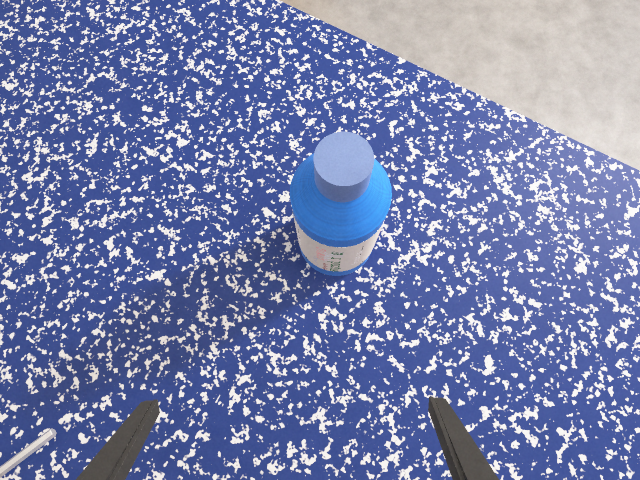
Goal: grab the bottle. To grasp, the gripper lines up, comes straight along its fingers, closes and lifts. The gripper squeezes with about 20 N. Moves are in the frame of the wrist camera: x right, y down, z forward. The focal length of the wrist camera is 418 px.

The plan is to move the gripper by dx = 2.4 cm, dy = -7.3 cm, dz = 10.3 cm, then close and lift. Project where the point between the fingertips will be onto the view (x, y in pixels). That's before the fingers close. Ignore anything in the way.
(346, 205)

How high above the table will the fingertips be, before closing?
7.7 cm

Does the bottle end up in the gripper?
Yes.

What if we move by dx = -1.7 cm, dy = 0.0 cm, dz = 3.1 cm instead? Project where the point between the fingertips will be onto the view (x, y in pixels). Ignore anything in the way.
(256, 373)

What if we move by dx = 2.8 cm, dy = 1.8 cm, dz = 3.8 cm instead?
(367, 410)

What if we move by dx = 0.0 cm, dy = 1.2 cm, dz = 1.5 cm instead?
(296, 421)

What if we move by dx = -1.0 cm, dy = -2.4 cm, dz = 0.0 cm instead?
(262, 332)
